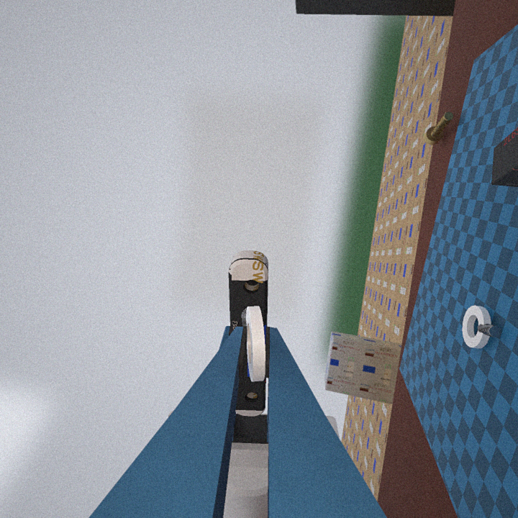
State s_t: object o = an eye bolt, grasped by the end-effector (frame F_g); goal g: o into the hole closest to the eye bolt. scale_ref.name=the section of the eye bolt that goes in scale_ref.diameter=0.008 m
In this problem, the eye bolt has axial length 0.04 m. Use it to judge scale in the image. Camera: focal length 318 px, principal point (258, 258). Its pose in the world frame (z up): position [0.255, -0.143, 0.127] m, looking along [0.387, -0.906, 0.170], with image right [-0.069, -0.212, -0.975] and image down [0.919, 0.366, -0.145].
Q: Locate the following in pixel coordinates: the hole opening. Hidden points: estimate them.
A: (251, 287)

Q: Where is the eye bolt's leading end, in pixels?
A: (249, 314)

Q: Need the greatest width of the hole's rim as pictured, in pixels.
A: 16

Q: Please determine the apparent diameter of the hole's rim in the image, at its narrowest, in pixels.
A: 14

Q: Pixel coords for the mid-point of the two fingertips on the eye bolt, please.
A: (256, 332)

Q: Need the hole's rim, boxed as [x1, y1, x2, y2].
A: [243, 280, 259, 293]

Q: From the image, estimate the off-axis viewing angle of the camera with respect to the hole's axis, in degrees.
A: 28.0

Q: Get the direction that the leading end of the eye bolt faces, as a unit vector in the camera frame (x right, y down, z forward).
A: [-0.13, -0.31, 0.94]

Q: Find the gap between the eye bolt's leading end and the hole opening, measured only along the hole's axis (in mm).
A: 25.5

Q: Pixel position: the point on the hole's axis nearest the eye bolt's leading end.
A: (248, 310)

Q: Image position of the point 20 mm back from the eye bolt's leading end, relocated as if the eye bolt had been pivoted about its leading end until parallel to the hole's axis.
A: (246, 339)

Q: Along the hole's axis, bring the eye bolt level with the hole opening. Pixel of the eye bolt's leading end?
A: (251, 290)

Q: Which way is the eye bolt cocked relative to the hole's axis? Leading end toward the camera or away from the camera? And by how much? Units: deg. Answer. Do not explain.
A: 5.6 deg away

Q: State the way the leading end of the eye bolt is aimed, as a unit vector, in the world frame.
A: [0.09, -0.94, 0.33]

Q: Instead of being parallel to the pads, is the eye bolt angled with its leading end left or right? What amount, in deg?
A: 9.2 deg left

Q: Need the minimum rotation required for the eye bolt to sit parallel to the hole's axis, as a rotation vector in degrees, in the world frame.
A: [9, -1, -5]

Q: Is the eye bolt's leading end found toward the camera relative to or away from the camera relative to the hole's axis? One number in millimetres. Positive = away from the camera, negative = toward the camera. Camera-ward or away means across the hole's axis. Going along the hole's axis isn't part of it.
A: 2.3

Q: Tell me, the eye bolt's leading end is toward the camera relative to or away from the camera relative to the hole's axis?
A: Away
